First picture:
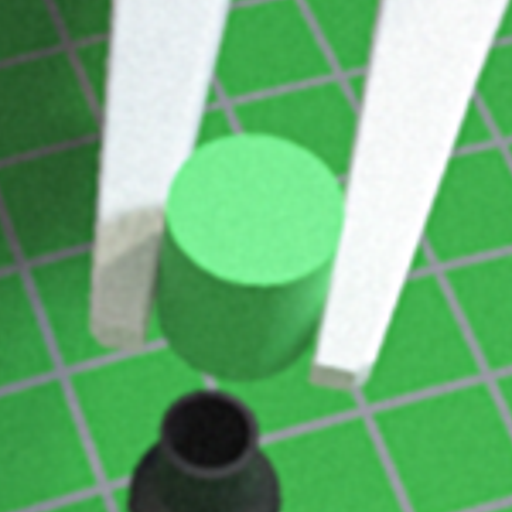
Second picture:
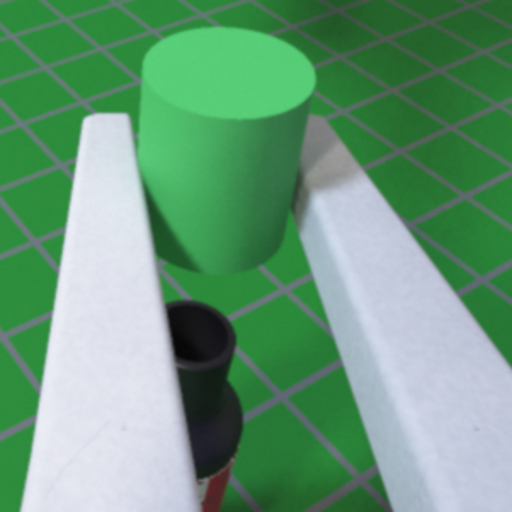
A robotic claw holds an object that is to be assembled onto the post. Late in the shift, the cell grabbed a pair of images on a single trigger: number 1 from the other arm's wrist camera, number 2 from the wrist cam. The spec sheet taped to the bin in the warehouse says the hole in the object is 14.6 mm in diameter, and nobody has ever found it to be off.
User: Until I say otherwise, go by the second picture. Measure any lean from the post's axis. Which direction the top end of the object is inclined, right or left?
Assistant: It is inclined to the left.
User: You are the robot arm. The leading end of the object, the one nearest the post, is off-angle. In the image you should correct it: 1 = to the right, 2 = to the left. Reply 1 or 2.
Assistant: 2
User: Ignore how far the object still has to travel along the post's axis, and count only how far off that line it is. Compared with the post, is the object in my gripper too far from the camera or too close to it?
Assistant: It's too close to the camera.
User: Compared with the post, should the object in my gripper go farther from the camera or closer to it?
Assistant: It should go farther from the camera.
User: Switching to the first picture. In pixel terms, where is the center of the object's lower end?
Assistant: (237, 312)
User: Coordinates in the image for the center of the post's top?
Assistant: (209, 432)
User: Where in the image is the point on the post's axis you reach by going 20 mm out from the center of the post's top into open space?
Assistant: (215, 356)
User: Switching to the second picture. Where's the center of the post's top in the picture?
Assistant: (191, 332)
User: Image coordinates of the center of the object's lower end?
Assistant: (208, 222)
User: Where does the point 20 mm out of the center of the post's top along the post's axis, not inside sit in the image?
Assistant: (211, 237)
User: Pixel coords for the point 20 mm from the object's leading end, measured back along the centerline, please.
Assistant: (224, 91)
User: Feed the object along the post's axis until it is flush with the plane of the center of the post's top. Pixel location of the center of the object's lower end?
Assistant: (182, 349)
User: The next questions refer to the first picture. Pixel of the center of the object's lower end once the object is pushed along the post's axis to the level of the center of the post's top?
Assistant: (227, 414)
